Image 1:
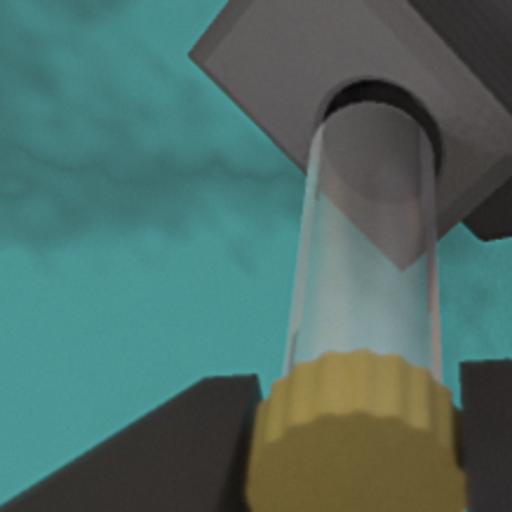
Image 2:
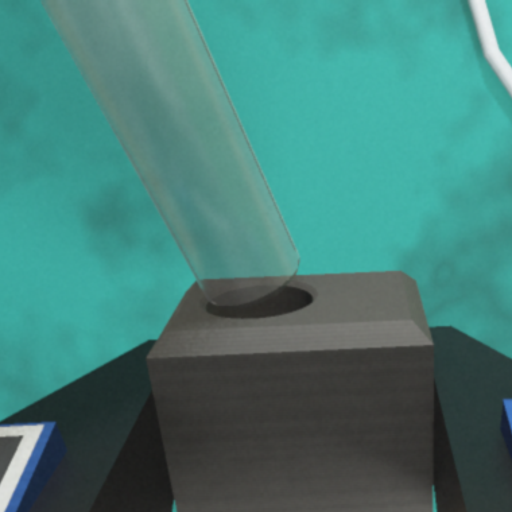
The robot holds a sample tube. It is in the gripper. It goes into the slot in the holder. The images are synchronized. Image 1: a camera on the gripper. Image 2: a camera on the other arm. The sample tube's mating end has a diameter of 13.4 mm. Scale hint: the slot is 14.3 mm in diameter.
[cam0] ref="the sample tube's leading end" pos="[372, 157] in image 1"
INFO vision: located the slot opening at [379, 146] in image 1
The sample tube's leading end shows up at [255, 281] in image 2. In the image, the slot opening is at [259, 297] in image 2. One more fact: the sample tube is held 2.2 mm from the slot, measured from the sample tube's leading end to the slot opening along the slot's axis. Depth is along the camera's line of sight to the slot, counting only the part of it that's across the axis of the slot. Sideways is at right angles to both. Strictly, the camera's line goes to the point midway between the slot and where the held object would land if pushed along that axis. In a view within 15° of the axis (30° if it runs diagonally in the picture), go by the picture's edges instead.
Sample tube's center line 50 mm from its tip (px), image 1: [360, 439]
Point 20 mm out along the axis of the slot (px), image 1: [305, 224]
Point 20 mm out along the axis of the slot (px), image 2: [241, 140]
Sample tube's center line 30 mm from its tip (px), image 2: [140, 49]
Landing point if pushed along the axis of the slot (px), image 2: [257, 296]
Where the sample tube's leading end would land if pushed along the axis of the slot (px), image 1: [379, 149]
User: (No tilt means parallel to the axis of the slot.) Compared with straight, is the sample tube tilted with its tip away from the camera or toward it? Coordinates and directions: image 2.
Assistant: It's tilted with its tip away from the camera.
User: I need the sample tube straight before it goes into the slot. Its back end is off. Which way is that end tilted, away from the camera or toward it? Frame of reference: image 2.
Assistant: Toward the camera.
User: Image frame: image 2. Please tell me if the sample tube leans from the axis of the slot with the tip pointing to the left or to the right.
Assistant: Right
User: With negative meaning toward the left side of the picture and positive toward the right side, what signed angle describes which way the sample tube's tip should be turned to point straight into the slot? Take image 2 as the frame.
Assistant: -18°
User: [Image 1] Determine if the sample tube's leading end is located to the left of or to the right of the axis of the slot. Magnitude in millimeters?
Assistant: Right, 0.3 mm
